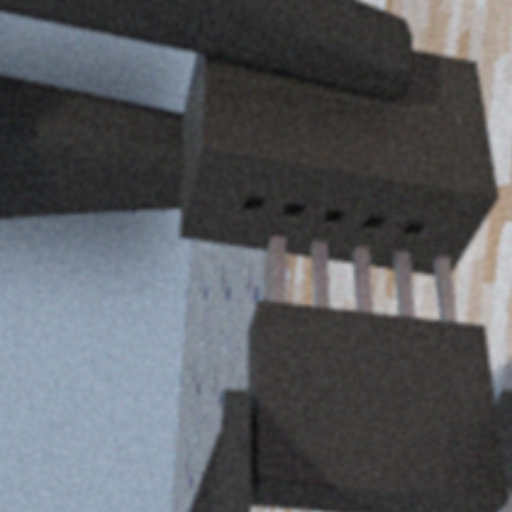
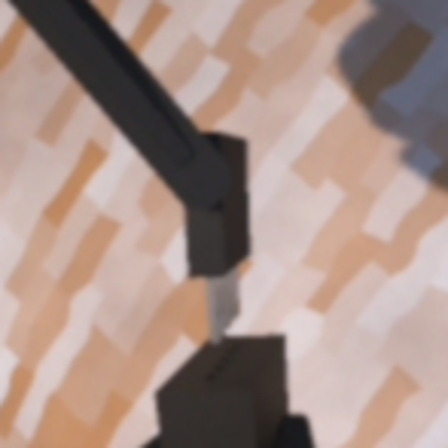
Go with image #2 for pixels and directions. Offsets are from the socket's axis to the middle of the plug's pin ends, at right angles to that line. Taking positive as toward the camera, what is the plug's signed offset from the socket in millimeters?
-2.8 mm
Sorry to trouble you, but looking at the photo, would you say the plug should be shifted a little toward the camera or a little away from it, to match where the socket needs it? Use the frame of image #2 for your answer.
toward
